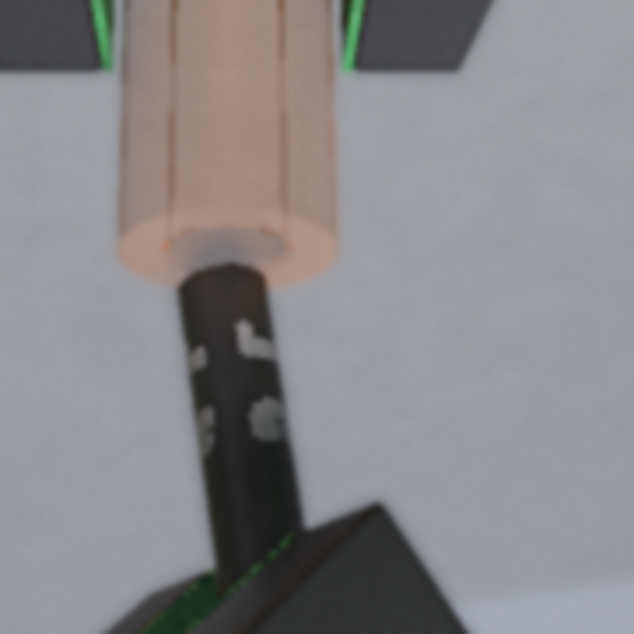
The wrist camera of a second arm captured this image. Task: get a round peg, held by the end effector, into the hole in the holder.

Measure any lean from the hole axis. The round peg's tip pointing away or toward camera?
away
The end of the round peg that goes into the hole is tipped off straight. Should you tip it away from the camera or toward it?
toward
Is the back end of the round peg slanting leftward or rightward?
It slants rightward.
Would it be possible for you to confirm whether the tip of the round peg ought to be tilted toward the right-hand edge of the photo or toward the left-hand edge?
It ought to be tilted toward the right-hand edge.
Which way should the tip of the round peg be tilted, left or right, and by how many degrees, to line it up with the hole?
Right, 8 degrees
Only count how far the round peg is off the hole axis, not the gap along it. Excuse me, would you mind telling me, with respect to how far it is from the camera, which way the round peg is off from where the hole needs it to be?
Too far from the camera
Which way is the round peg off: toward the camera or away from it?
Away from the camera, 4.2 mm.
